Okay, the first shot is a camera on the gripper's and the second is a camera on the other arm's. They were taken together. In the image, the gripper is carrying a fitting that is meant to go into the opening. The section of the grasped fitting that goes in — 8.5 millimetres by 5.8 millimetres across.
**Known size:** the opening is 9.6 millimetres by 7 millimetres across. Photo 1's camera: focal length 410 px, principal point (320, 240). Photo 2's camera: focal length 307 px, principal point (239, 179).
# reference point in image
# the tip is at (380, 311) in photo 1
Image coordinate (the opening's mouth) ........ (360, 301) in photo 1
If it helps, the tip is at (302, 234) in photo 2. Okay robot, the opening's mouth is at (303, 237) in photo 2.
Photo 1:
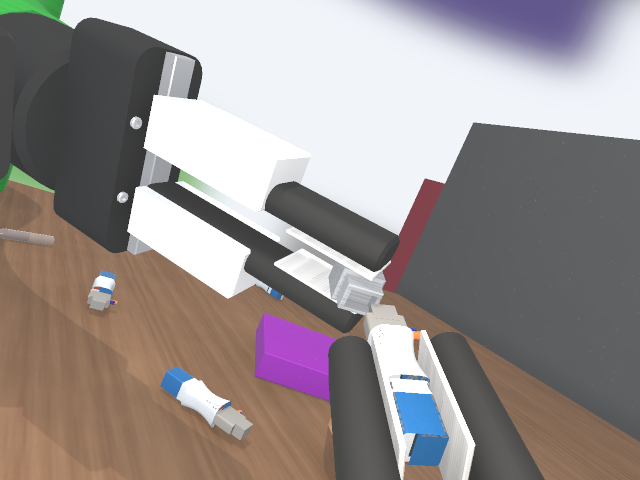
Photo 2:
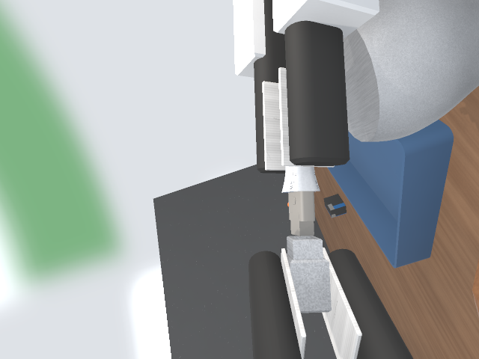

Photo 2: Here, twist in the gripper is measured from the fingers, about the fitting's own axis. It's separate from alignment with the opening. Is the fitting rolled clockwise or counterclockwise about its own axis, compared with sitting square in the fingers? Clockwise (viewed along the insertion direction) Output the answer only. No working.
clockwise
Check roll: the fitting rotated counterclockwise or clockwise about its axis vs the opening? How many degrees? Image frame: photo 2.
13° counterclockwise
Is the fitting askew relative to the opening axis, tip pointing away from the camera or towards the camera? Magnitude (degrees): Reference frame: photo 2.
0°
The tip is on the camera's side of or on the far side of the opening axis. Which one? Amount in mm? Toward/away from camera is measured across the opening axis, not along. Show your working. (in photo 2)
Photo 2: tip at (302, 234), opening at (303, 237)
Photo 1: tip at (380, 311), opening at (360, 301)
Let g be the gap along the axis, d the offset away from photo 2's camera, and s the offset to the right in photo 2
s ≈ -0.4 mm
In photo 2 it looks 1.0 mm out along the axis: 0.99 g + 0.11 d = 1.0
In photo 1 it looks 5.9 mm across the axis (right is positive): 0.7 d - 0.71 s = 5.9
Solving: g = 0.1 mm, d = 8.0 mm
Answer: 8.0 mm to the far side
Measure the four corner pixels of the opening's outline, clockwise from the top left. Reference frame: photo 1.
(351, 289), (377, 297), (369, 313), (343, 306)
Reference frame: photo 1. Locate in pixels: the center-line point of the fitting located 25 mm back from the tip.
(395, 361)
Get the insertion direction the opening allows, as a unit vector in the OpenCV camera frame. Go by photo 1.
[-0.04, -0.42, 0.91]
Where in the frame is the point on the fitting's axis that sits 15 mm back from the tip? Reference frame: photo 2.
(300, 196)
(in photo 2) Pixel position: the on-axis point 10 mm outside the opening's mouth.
(302, 209)
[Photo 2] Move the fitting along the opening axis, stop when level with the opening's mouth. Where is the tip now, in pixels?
(302, 235)
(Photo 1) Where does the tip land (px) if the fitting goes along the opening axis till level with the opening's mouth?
(380, 310)
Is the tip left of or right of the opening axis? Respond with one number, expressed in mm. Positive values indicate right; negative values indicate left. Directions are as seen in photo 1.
5.7
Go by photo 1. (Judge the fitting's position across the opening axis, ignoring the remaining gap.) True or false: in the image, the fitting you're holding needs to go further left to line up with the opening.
True
